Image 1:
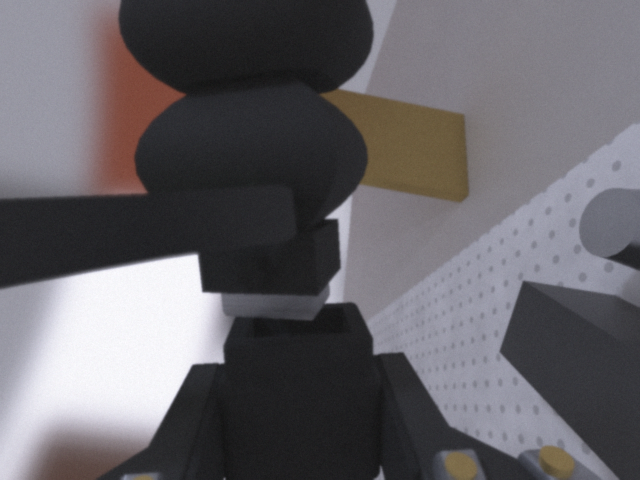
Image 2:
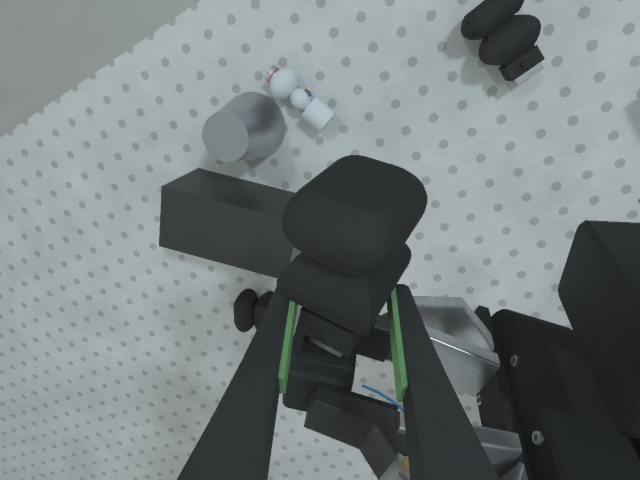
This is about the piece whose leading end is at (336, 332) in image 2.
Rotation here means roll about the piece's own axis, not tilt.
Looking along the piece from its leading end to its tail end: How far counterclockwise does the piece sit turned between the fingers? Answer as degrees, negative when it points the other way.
+26

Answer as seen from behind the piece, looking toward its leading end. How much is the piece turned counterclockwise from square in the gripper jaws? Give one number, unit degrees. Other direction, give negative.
-26
